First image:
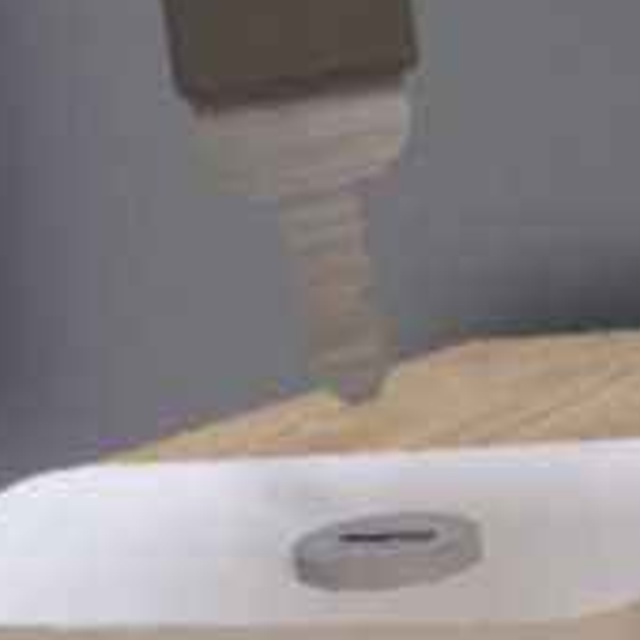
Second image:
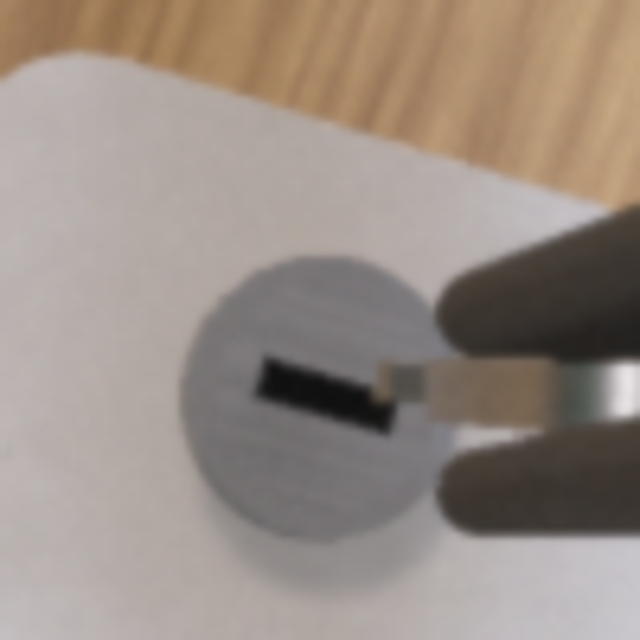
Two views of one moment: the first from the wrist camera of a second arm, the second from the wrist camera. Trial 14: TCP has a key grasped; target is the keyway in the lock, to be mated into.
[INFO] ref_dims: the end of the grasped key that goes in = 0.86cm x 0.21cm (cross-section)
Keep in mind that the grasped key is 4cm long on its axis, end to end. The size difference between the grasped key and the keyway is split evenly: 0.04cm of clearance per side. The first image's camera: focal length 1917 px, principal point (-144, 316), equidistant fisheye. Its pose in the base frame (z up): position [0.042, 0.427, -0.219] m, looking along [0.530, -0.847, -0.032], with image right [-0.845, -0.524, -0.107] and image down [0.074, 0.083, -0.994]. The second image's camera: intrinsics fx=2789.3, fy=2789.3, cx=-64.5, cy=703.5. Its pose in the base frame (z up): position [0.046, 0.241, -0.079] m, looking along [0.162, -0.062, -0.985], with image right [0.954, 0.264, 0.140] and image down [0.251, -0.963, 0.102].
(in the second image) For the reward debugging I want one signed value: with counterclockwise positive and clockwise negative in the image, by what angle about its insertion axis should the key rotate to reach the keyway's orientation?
-15°

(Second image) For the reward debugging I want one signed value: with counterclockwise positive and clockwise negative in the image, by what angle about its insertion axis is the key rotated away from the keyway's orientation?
15°

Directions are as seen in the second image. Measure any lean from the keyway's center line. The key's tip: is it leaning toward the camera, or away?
toward

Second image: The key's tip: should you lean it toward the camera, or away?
away

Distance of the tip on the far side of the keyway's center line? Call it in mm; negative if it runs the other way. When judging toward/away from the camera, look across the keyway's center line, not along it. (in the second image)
0.5

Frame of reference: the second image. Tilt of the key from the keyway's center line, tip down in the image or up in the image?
Up

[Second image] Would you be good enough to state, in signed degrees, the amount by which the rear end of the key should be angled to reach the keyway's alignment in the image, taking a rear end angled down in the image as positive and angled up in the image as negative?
-8°
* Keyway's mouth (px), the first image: (386, 537)
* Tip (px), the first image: (365, 402)
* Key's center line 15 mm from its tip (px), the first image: (332, 244)
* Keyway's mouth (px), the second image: (327, 396)
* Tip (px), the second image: (404, 380)
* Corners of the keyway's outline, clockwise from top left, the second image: (263, 354), (401, 394), (390, 437), (252, 398)
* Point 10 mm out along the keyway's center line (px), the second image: (377, 380)
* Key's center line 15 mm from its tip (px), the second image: (520, 387)
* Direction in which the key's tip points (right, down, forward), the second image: [-0.25, -0.14, 0.96]
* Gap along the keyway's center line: 13.0 mm
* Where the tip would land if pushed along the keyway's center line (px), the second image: (336, 400)
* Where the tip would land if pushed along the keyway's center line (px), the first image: (379, 537)
